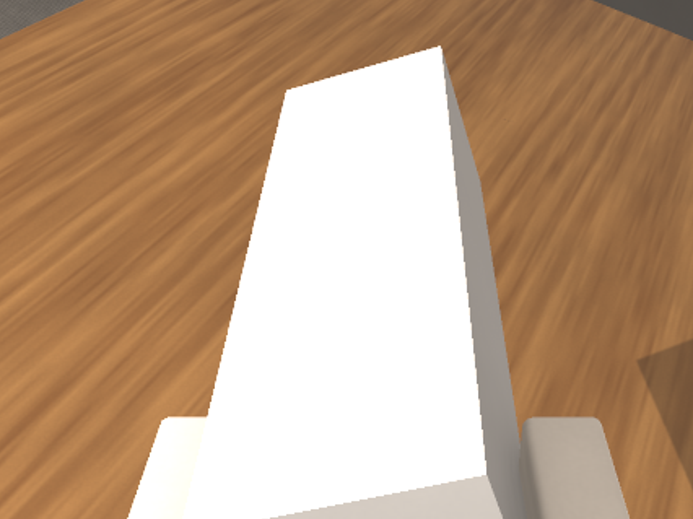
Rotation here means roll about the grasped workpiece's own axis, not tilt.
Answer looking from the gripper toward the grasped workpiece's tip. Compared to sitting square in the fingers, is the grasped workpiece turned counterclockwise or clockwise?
Counterclockwise
